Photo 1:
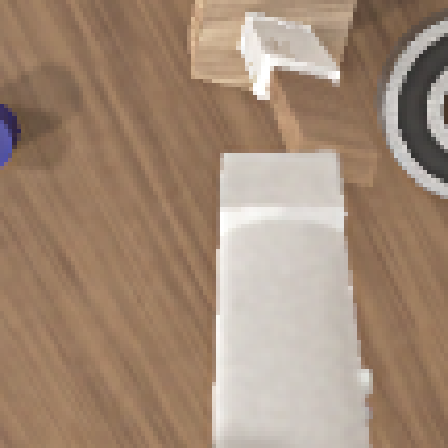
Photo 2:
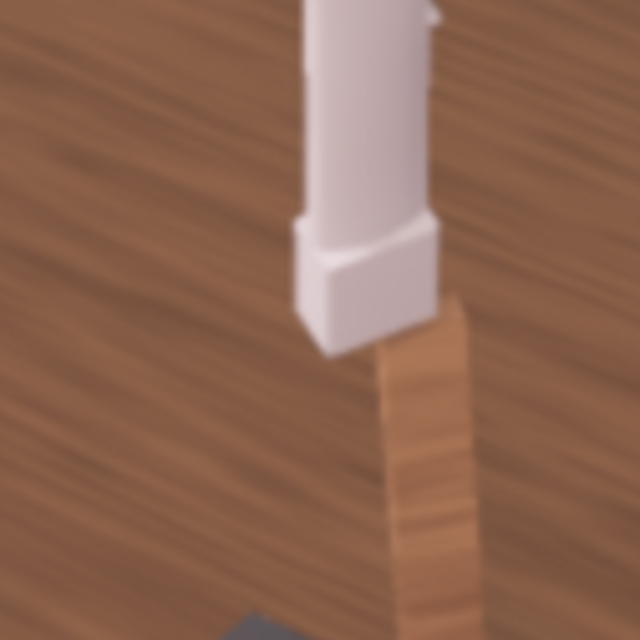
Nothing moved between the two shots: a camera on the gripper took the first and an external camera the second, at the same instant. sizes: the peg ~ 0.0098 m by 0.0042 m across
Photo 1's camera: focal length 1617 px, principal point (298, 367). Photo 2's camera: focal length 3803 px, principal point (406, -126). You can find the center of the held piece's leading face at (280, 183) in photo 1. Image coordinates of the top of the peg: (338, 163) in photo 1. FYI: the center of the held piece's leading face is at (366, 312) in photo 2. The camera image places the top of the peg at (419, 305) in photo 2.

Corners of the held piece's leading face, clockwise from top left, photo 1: (221, 152), (338, 151), (337, 214), (222, 215)
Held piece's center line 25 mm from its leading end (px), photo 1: (284, 281)
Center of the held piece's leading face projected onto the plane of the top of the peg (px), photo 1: (278, 178)
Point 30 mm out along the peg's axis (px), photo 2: (405, 92)

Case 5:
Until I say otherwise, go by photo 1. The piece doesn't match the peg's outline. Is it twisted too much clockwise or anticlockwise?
anticlockwise

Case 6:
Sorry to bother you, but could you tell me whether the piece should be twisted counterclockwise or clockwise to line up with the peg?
Clockwise

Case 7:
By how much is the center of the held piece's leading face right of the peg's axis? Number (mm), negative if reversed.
-7.3
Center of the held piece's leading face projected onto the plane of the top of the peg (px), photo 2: (368, 333)
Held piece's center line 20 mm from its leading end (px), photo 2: (367, 196)
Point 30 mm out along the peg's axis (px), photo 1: (366, 218)

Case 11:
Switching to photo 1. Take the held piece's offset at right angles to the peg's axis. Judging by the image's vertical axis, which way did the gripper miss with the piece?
Down

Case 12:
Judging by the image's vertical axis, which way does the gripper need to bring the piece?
Up

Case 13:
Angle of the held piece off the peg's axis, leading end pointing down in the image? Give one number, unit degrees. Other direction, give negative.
-13

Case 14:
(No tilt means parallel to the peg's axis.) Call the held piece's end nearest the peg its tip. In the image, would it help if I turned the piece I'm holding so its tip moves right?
No

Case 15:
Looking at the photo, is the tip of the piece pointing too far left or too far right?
It's pointing too far right.

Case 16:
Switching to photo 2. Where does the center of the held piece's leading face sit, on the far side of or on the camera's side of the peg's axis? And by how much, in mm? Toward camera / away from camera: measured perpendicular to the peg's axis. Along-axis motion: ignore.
4.6 mm to the camera's side
